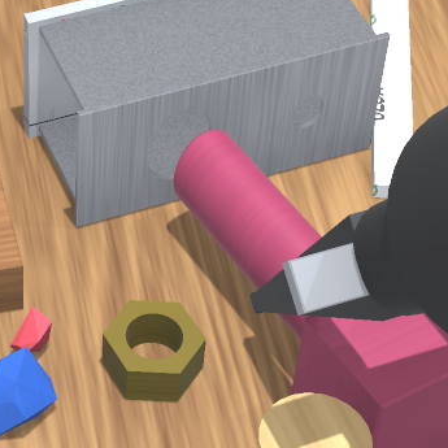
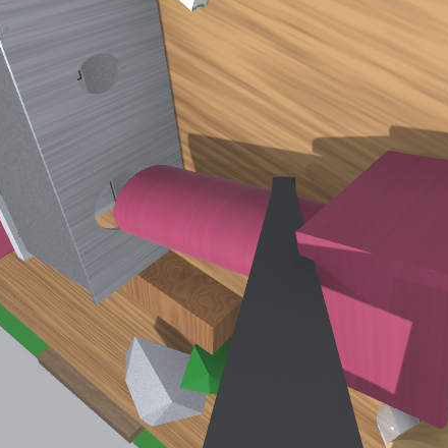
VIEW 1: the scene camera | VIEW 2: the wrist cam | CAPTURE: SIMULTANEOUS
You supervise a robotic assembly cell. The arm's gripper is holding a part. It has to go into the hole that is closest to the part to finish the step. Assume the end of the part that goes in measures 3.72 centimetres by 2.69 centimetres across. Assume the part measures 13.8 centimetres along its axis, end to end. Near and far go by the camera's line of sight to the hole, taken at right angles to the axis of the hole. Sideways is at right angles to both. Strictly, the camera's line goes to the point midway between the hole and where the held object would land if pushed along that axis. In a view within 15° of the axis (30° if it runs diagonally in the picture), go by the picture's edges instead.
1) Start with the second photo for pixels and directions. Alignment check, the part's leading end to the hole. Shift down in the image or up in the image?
Down

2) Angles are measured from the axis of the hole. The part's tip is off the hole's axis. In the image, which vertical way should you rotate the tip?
Up

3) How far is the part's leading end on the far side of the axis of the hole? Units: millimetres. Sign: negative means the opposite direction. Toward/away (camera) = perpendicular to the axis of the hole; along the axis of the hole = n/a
-2.9

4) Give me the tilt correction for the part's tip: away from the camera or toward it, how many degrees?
Toward the camera, 8°

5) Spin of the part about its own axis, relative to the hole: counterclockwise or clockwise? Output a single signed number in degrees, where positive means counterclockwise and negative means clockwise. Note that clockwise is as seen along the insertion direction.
-1
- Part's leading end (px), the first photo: (201, 164)
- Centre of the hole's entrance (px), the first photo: (179, 145)
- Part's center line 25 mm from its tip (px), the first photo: (238, 206)
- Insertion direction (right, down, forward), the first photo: [-0.34, -0.64, 0.69]
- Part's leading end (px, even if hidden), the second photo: (149, 198)
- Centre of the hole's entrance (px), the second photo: (131, 197)
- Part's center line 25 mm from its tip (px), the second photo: (191, 211)
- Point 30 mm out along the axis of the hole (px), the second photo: (182, 222)
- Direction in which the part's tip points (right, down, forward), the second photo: [-0.83, -0.23, 0.51]
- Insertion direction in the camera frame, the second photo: [-0.84, -0.37, 0.40]
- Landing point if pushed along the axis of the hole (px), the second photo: (129, 189)
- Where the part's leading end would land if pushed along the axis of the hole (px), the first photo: (189, 143)
